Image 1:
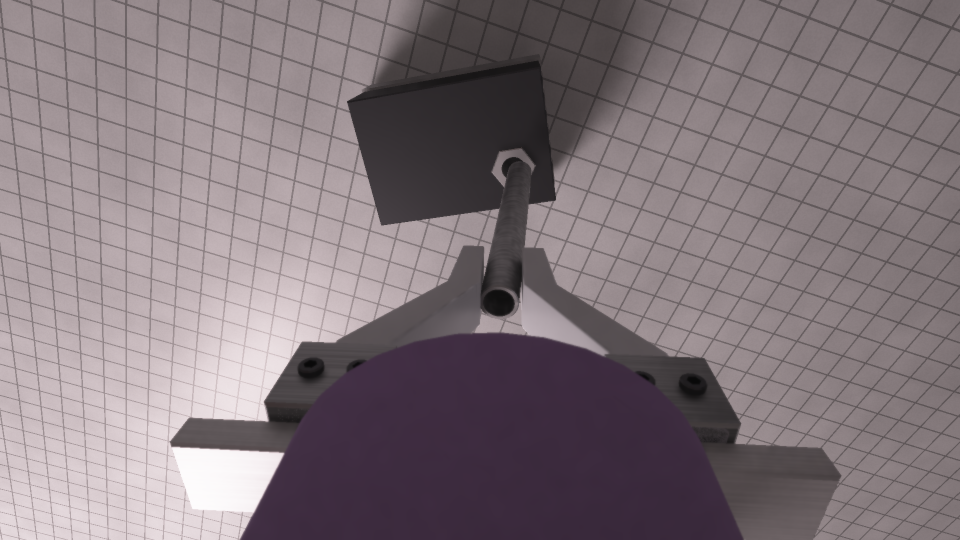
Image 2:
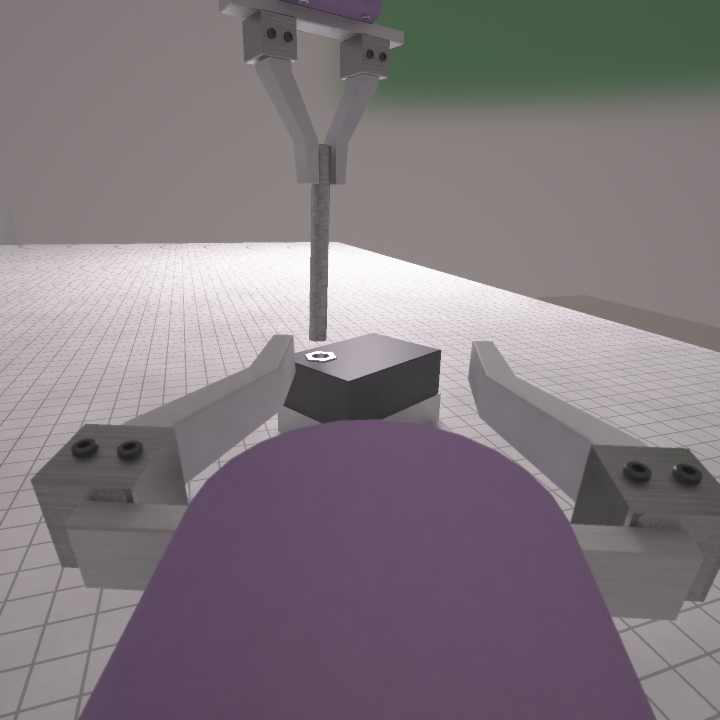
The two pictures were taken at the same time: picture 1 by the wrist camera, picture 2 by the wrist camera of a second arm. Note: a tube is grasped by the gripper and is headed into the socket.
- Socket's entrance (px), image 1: (513, 168)
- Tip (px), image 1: (519, 172)
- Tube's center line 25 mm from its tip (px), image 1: (516, 193)
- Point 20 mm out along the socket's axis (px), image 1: (513, 182)
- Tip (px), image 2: (317, 339)
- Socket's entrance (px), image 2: (320, 355)
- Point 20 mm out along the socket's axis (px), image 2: (320, 321)
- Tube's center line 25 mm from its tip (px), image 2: (318, 295)
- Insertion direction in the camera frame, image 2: [-0.02, 0.95, 0.31]
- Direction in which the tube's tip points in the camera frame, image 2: [-0.04, 0.97, 0.25]
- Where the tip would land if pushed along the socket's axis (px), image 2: (317, 357)
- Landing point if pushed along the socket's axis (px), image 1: (519, 165)
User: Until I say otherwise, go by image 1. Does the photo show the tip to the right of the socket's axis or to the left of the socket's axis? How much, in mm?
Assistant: Right, 2.7 mm
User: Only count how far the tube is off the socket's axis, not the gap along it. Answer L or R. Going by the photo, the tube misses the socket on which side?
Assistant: R
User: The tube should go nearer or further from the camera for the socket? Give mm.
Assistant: Further, 1.2 mm.
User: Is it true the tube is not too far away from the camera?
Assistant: Yes
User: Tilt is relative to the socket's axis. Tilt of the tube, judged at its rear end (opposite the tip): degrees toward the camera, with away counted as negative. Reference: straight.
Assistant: -2°
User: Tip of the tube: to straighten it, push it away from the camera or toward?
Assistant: Away
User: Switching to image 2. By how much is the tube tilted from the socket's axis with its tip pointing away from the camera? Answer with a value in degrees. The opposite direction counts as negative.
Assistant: -3
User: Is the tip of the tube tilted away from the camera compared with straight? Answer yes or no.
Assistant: no
